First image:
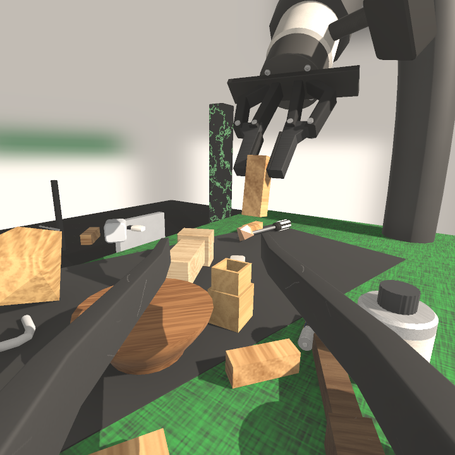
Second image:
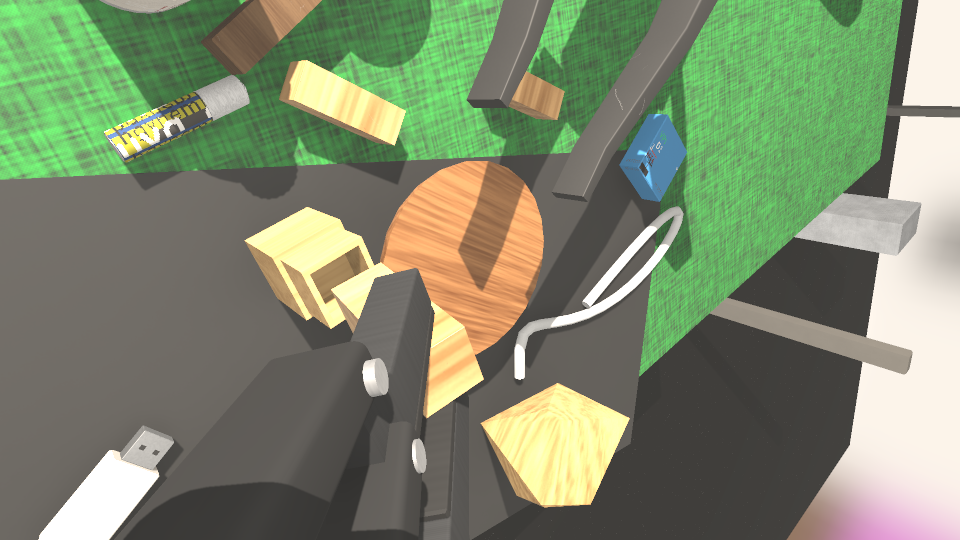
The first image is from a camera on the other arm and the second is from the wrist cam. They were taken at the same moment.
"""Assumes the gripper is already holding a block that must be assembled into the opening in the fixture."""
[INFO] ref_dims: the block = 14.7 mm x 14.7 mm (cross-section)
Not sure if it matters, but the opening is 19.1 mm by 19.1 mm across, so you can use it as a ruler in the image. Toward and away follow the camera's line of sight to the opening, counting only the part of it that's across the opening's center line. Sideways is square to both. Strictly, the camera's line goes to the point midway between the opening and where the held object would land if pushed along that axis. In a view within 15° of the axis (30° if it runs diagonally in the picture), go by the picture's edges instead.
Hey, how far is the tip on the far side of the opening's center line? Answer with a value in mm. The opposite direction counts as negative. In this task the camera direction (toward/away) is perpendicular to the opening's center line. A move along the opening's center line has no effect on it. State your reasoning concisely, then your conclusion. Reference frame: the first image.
The first image: tip at (254, 215), opening at (231, 265)
The second image: tip at (366, 298), opening at (346, 282)
Let g be the gap along the axis, d the offset away from the first image's camera, and s the offset to the right in the first image
s ≈ 16.1 mm
In the first image it looks 37.6 mm out along the axis: 0.93 g + 0.38 d - 0.01 s = 37.6
In the second image it looks 0.8 mm across the axis (down is positive): 0.99 d - 0.1 s = 0.8
Solving: g = 39.6 mm, d = 2.4 mm
Answer: 2.4
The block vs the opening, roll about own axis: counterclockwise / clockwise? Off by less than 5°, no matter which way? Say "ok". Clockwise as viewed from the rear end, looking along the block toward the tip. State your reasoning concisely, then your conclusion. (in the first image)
Across its tip, its midline runs from (245, 214) to (263, 216)
Matched to the opening, that would run from (245, 214) to (263, 216)
So it's rolled about 0°
Answer: ok
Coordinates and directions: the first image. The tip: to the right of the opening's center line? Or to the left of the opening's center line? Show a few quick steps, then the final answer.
Tip at (254, 215), opening at (231, 265)
Gap along the axis ≈ 39.9 mm
Pushed straight in, it lands at (252, 264)
Its miss has a component of 20.4 px right
Scale that way ≈ 1.27 px/mm
Offset = 20.4 / 1.27 = 16.1 mm
Answer: Right
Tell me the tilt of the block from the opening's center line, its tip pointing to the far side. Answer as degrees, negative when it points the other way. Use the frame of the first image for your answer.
-7
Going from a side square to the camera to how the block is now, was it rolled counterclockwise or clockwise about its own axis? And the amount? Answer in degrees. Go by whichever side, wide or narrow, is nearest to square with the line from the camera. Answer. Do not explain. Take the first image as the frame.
Clockwise, 22°
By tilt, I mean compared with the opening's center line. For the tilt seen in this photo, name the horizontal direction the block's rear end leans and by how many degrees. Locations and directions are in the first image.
Right, 4°
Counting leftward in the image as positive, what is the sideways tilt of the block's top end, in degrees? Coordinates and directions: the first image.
-4°
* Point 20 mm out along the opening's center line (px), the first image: (232, 240)
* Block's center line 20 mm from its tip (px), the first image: (257, 189)
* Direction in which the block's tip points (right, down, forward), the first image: [-0.09, 0.99, 0.12]
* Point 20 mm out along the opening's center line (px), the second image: (375, 299)
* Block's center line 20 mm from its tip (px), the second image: (397, 327)
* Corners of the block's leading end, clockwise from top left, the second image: (330, 289), (380, 262), (399, 306), (352, 333)
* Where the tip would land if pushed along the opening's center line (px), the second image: (306, 263)
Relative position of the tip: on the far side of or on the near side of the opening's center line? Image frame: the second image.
Near side
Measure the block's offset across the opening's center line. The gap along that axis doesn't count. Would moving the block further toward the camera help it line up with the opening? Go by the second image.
No
